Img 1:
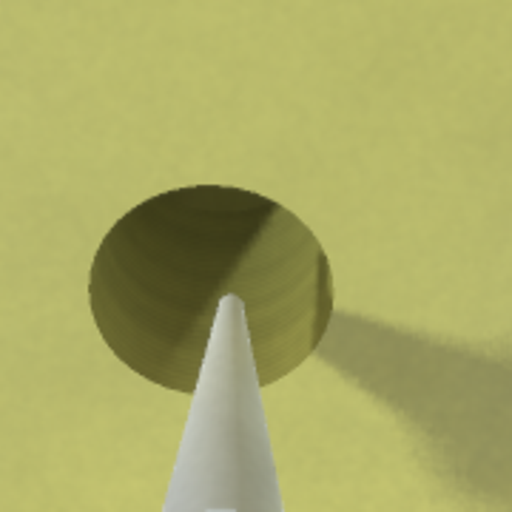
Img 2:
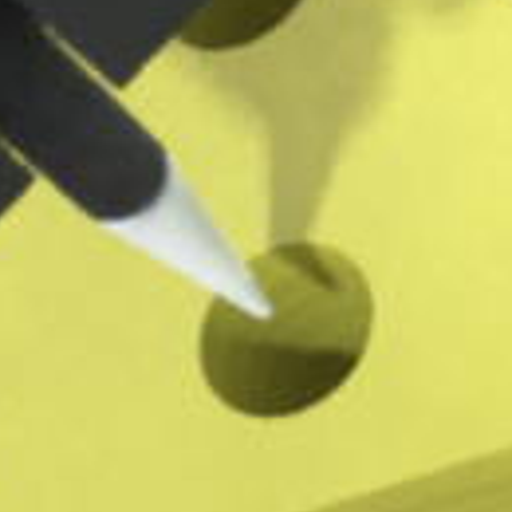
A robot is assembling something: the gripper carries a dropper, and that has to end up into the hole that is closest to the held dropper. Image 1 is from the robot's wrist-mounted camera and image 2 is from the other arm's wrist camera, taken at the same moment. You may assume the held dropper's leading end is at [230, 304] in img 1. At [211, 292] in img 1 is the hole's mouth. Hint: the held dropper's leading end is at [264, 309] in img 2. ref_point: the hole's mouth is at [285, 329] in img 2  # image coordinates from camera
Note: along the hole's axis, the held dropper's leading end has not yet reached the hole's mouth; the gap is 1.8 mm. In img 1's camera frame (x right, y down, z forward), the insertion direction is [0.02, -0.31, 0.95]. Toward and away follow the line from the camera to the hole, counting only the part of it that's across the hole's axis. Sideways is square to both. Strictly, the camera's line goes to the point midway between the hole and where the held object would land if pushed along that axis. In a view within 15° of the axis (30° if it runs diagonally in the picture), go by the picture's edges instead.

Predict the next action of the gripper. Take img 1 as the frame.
It's lined up and straight, so slide it straight in.
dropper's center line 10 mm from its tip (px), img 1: [226, 423]
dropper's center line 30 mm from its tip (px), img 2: [47, 108]
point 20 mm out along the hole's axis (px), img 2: [152, 206]
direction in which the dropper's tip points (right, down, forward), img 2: [0.33, 0.41, 0.85]
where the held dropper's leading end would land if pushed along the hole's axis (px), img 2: [274, 319]
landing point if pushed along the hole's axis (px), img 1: [231, 286]
